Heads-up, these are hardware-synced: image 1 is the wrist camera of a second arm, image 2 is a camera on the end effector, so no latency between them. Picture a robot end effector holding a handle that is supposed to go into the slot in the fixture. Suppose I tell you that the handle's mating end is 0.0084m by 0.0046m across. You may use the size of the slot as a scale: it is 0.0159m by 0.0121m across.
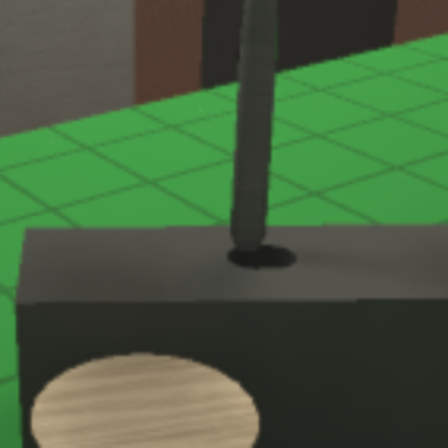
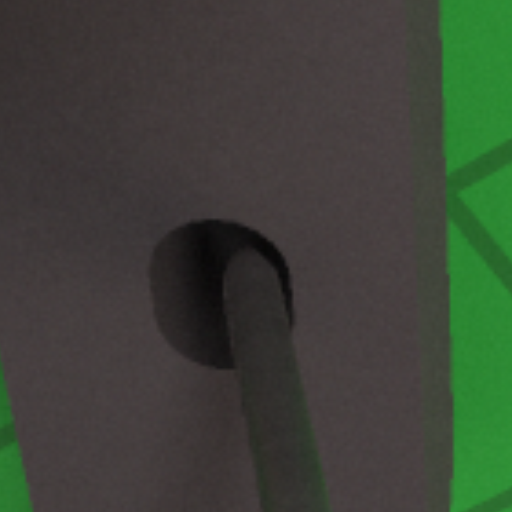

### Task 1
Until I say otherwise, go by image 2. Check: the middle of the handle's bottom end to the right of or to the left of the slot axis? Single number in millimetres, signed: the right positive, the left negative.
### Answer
1.5
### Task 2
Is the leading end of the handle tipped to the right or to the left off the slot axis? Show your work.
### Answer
Leading end at [246, 271]
20 mm back along its center line: [278, 426]
If it were straight, that would be at [208, 424]
The difference has a component of 68.0 px to the right
At about 13.38 px/mm, that's 68.0 / 13.38 = 5.1 mm
Its back end leans asin(5.1 / 20) = 15° that way, so its leading end points to the left
Final answer: Left
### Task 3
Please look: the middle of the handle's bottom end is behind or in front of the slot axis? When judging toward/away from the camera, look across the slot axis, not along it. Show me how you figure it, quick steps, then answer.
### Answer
Image 2: leading end at [246, 271], slot at [222, 297]
Image 1: leading end at [247, 250], slot at [261, 256]
Let g be the gap along the axis, d the offset away from image 2's camera, and s the offset to the right in image 2
s ≈ 1.5 mm
In image 2 it looks -2.6 mm out along the axis: 0.6 g + 0.8 d - 0.01 s = -2.6
In image 1 it looks 1.4 mm out along the axis: 0.89 g - 0.06 d + 0.44 s = 1.4
Solving: g = 0.6 mm, d = -3.7 mm
Final answer: In front
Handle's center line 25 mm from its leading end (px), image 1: [253, 141]
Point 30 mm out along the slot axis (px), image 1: [269, 132]
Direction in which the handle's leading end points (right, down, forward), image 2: [-0.25, -0.57, 0.78]
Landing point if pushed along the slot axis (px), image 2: [247, 268]
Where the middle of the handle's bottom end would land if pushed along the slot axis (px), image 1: [246, 252]
